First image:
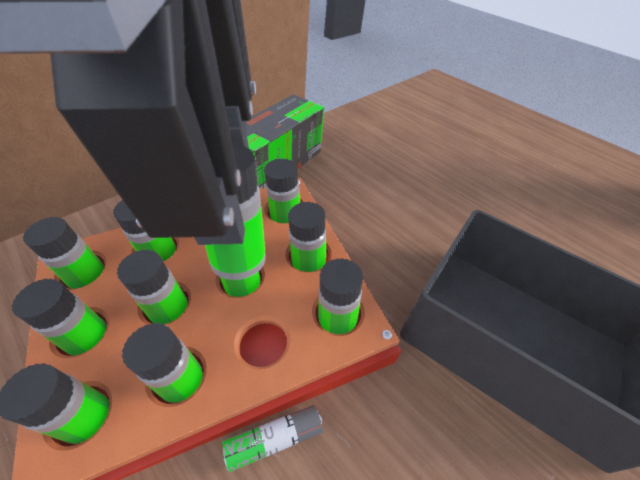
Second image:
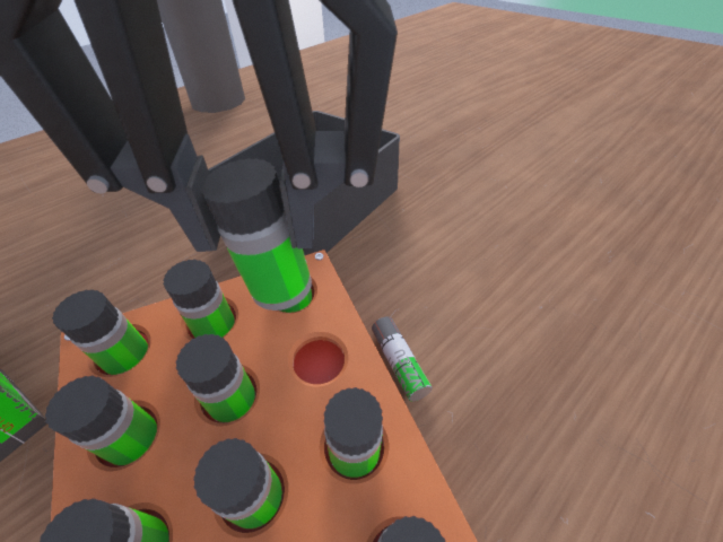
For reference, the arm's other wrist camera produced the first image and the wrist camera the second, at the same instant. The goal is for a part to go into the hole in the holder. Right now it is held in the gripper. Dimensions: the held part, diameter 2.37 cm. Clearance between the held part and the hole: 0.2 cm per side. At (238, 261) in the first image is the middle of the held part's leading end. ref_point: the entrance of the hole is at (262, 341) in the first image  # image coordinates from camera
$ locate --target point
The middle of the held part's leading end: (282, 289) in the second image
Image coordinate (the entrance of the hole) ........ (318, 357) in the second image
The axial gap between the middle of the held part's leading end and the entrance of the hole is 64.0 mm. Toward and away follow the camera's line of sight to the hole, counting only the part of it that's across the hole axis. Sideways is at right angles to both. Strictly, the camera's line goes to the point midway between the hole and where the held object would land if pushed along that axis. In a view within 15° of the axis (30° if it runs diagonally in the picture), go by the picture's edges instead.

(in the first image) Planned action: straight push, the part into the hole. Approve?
Not yet. Swing the part's rear end 5.0° to the left and 4.9° toward the viewer, pivoting on its leading end. Move the part 9.1 mm toward the viewer. Then guide it straight in.
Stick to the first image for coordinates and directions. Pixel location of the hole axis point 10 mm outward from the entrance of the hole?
(259, 333)
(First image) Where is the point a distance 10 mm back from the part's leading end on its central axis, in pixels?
(235, 245)
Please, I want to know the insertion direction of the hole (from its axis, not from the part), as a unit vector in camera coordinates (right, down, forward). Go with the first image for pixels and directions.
[0.00, 0.64, 0.77]
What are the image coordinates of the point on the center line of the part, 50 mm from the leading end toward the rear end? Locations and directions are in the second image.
(239, 182)
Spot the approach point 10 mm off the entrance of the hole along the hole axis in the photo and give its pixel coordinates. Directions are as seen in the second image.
(316, 348)
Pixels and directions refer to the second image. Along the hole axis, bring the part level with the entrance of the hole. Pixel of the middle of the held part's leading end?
(301, 363)
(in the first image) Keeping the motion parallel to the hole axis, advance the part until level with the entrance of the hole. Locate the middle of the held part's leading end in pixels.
(258, 327)
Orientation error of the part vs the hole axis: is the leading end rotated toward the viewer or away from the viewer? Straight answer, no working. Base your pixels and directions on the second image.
toward
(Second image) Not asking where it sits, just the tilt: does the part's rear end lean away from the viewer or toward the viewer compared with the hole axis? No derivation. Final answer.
away
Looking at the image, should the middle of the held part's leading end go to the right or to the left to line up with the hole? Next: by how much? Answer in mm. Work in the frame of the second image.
right, 9.0 mm
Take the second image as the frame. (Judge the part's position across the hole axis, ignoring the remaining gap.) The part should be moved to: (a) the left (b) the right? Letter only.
b
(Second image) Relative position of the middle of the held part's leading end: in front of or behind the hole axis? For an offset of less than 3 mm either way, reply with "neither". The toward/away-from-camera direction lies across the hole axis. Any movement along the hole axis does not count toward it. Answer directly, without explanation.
neither
